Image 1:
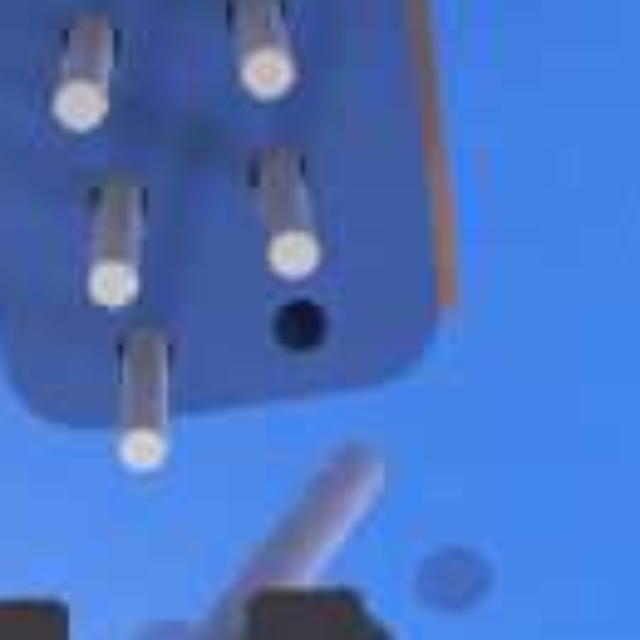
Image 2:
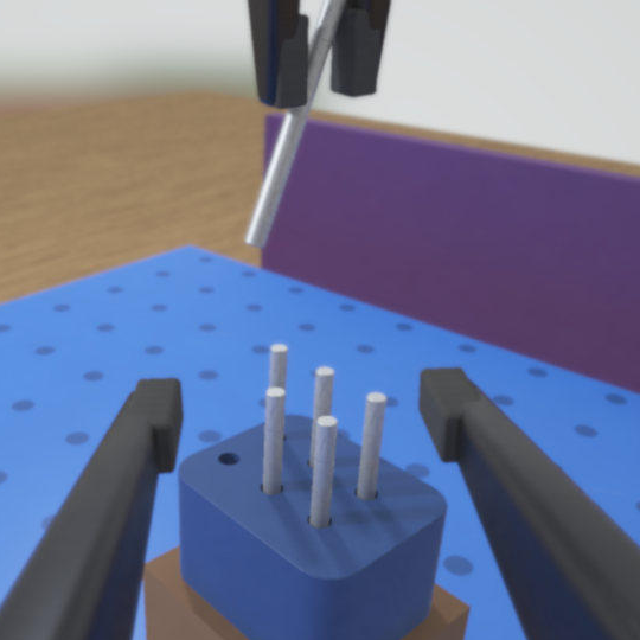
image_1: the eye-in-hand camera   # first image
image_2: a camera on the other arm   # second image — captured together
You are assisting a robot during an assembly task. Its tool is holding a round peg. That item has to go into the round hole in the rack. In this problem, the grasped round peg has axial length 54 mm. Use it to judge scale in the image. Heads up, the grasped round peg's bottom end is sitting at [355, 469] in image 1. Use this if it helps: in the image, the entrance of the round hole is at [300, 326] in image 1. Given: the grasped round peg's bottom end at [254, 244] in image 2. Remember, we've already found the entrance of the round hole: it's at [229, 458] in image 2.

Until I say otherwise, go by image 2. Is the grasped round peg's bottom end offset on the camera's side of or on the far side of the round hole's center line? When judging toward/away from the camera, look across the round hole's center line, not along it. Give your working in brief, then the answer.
Image 2: leading end at [254, 244], round hole at [229, 458]
Image 1: leading end at [355, 469], round hole at [300, 326]
Let g be the gap along the axis, d the offset away from image 2's camera, and s the offset to the right in image 2
s ≈ 5.0 mm
In image 2 it looks 46.4 mm out along the axis: 0.83 g + 0.56 d - 0.01 s = 46.4
In image 1 it looks 2.3 mm across the axis (right is positive): -0.68 d - 0.73 s = 2.3
Solving: g = 61.9 mm, d = -8.7 mm
=> Camera's side

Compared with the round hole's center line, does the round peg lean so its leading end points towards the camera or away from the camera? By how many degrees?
Towards, 12°

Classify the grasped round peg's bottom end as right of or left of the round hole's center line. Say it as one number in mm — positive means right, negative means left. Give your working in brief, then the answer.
Leading end at [254, 244], round hole at [229, 458]
Gap along the axis ≈ 62.0 mm
Pushed straight in, it lands at [248, 478]
Its miss has a component of 19.3 px right
Scale that way ≈ 3.87 px/mm
Offset = 19.3 / 3.87 = 5.0 mm
=> 5.0

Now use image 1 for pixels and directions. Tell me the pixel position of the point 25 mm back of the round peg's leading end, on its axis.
[251, 612]

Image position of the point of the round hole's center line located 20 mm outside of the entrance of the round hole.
[312, 394]

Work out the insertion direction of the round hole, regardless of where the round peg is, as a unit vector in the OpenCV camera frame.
[0.04, -0.42, 0.90]

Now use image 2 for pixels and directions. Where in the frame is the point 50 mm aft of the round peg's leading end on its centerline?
[331, 11]

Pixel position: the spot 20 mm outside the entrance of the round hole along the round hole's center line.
[230, 392]

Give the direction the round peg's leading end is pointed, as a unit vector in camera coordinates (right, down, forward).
[-0.32, 0.92, 0.23]

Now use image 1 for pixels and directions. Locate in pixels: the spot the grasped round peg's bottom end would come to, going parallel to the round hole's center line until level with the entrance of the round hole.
[306, 235]
